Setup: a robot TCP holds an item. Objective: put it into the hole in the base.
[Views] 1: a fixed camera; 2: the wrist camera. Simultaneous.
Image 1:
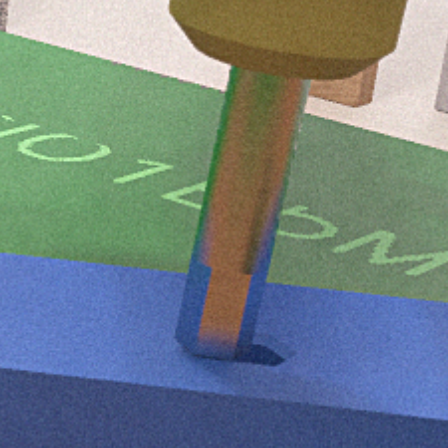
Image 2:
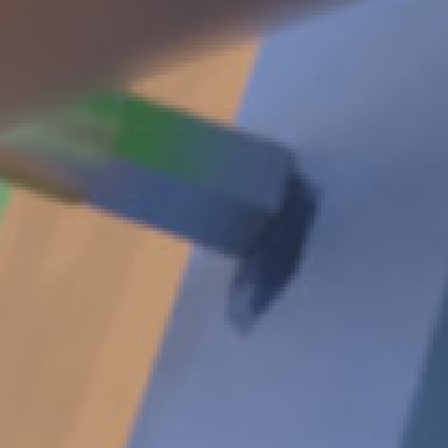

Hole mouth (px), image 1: [248, 347]
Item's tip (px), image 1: [211, 348]
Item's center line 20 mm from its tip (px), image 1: [250, 167]
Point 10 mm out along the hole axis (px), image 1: [262, 258]
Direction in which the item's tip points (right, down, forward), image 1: [-0.12, 0.91, 0.40]
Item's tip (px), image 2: [265, 201]
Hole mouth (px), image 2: [270, 254]
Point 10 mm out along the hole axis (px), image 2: [100, 184]
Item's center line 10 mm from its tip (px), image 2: [96, 143]
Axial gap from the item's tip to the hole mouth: 0.3 mm
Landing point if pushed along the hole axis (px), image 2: [270, 203]
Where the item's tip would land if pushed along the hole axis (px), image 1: [210, 351]
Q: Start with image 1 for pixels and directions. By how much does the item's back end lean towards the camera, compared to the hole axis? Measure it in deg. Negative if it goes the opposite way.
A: 0
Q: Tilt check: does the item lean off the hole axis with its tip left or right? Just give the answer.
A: Left
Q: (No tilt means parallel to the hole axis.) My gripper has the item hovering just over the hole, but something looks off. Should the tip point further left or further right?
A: Further right.
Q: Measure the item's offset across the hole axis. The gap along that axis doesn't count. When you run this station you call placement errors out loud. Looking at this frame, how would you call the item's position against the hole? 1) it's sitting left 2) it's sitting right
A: 1
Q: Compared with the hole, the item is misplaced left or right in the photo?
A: Left
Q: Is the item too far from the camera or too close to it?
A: Too close to the camera, by 2.8 mm.
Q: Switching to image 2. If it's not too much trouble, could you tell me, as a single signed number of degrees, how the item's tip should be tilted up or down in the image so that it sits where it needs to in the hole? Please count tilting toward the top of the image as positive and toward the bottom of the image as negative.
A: -3°
